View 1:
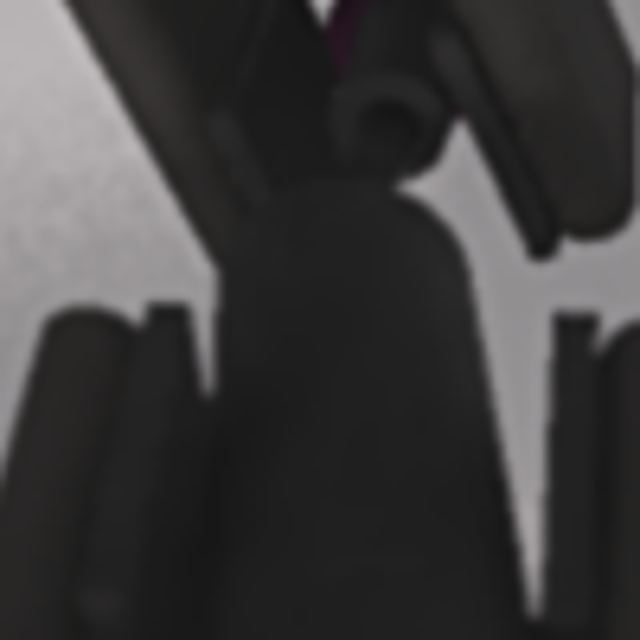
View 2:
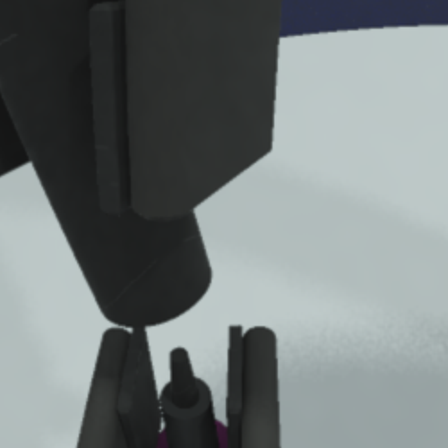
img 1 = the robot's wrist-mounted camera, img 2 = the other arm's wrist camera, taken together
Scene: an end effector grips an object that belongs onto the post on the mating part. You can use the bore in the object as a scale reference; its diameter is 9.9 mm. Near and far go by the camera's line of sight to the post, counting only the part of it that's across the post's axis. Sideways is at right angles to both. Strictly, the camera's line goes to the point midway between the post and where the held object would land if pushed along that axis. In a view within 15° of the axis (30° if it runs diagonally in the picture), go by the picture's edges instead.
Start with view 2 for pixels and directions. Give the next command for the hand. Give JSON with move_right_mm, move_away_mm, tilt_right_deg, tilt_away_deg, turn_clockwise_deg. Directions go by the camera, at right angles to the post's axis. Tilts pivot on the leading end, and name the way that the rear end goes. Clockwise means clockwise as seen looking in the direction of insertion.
{"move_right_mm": 1.5, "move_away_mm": 0.2, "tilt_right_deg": 9, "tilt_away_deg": -7, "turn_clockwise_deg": 0}
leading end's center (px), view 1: (343, 292)
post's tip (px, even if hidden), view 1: (362, 199)
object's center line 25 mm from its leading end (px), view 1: (366, 586)
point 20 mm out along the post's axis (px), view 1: (297, 380)
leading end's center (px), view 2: (155, 287)
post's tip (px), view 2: (178, 354)
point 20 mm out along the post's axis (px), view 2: (160, 235)
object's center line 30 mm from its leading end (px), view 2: (61, 35)
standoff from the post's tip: 12.7 mm
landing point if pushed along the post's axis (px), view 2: (167, 357)
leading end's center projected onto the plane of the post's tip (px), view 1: (381, 184)
